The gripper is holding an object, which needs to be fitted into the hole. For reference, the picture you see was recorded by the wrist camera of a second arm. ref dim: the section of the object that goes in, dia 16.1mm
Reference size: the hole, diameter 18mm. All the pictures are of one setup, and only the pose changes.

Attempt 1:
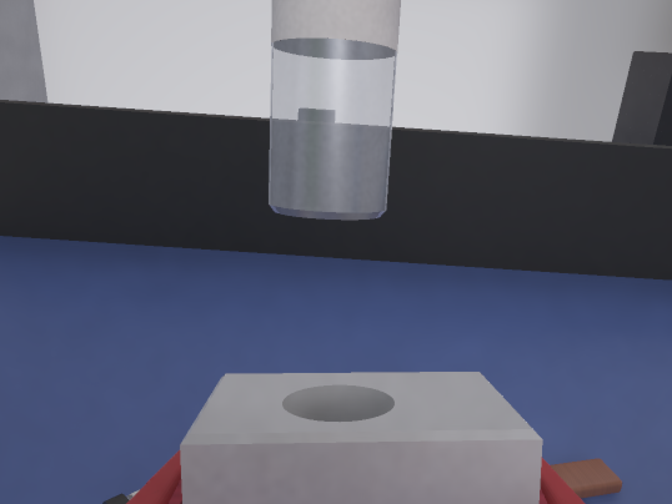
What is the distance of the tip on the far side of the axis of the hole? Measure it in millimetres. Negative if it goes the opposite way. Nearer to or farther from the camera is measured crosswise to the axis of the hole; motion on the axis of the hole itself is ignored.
-9
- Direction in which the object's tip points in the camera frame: [-0.06, 0.97, 0.25]
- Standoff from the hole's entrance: 30 mm

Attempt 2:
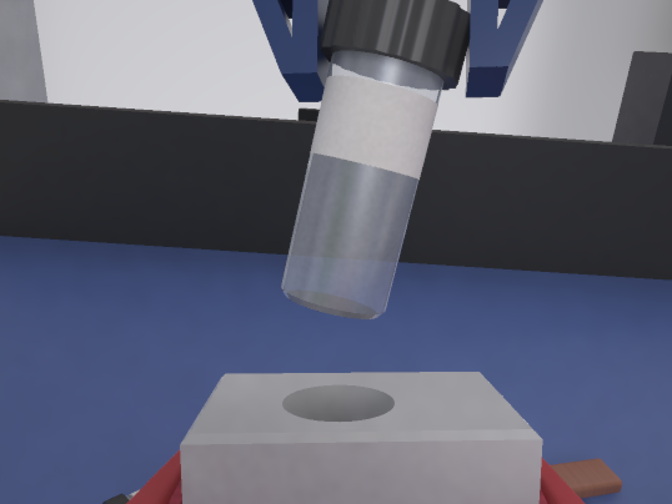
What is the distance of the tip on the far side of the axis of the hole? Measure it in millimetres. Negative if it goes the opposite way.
-3
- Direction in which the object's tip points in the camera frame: [-0.23, 0.95, 0.18]
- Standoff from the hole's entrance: 16 mm

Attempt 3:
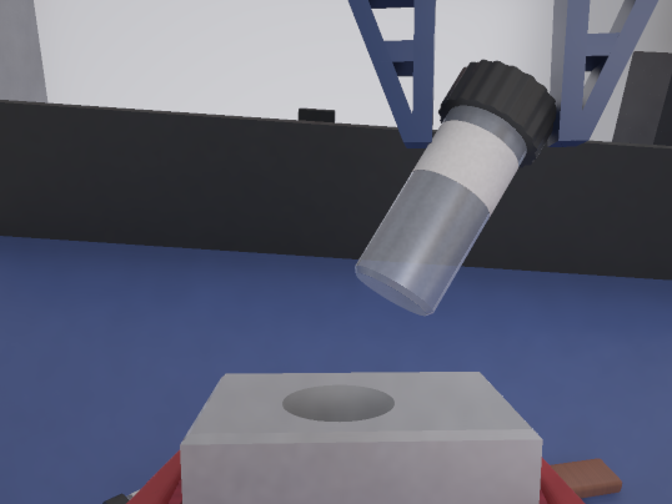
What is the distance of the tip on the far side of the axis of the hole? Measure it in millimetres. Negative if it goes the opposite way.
12
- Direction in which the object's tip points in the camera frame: [-0.51, 0.85, -0.11]
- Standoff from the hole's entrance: 16 mm
